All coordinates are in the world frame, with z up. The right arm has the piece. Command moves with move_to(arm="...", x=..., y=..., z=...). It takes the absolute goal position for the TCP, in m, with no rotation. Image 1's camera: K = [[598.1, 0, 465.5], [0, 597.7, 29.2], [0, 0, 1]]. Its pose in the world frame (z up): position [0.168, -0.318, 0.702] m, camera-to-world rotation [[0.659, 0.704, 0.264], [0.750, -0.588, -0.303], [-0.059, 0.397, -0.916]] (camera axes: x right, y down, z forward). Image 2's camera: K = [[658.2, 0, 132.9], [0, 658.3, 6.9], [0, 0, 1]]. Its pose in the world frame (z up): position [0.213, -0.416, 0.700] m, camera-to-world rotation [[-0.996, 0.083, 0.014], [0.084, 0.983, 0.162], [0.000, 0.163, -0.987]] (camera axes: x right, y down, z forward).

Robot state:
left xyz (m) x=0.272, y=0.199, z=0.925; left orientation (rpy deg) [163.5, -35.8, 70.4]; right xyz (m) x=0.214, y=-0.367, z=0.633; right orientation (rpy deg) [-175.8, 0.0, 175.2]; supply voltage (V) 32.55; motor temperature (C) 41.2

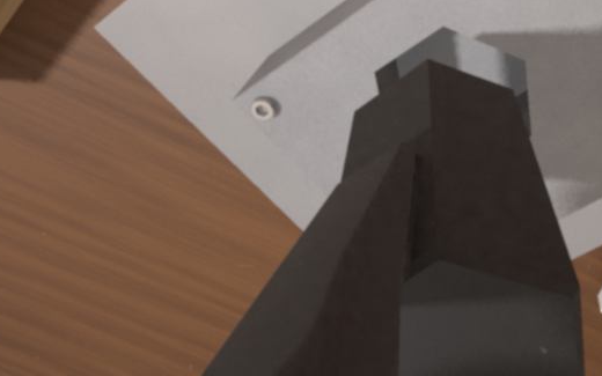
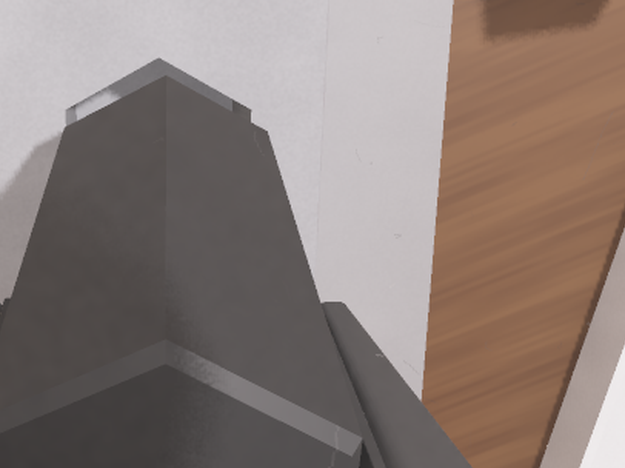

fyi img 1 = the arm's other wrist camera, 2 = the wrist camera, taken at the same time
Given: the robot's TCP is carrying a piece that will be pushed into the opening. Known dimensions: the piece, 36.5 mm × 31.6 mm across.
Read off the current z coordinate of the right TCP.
0.633 m
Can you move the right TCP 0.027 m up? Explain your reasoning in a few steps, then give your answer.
Now at x=0.214, y=-0.367, z=0.633
Move by x=0.000, y=0.000, z=0.027
x: 0.214 + 0.000 = 0.214
y: -0.367 + 0.000 = -0.367
z: 0.633 + 0.027 = 0.660
Answer: move_to(arm="right", x=0.214, y=-0.367, z=0.660)
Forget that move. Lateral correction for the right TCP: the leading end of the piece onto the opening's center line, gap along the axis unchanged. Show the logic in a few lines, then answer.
Now at x=0.214, y=-0.367, z=0.633
Move by x=0.001, y=0.002, z=0.000
x: 0.214 + 0.001 = 0.215
y: -0.367 + 0.002 = -0.365
z: 0.633 + 0.000 = 0.633
Answer: move_to(arm="right", x=0.215, y=-0.365, z=0.633)
